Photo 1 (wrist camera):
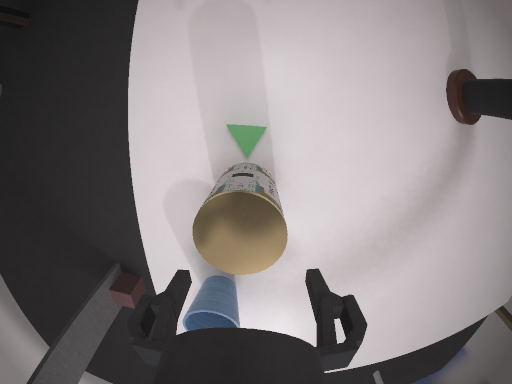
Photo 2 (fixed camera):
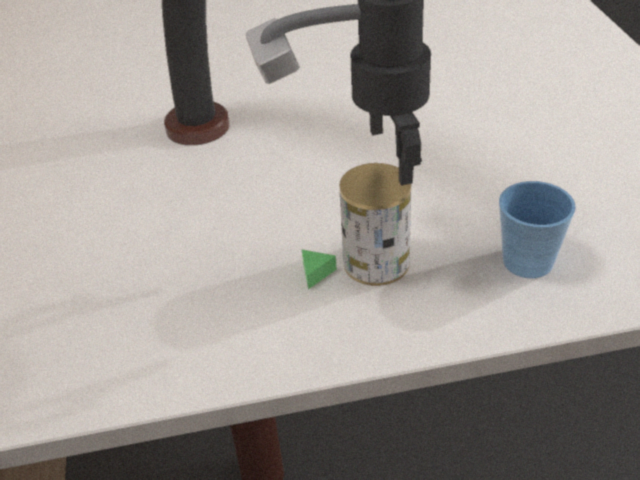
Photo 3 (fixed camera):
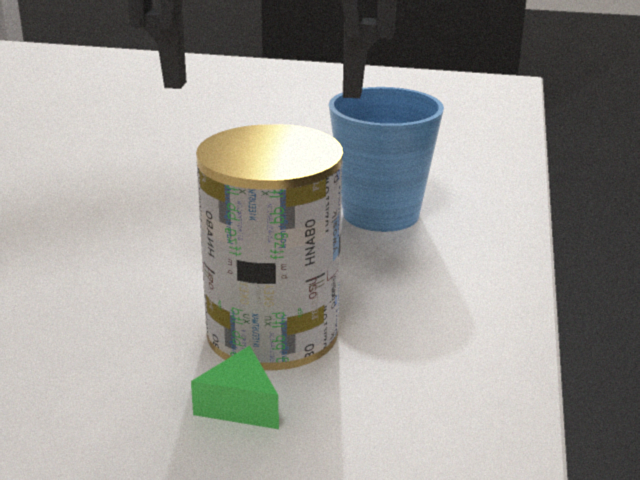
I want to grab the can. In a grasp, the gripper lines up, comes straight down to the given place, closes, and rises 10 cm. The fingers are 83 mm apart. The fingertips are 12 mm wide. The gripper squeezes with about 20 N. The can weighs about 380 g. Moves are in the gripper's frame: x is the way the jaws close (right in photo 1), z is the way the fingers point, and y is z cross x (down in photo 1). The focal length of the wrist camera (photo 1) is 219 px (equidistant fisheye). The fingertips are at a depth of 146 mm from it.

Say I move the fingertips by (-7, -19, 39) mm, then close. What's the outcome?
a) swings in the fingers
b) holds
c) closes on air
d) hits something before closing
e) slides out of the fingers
b
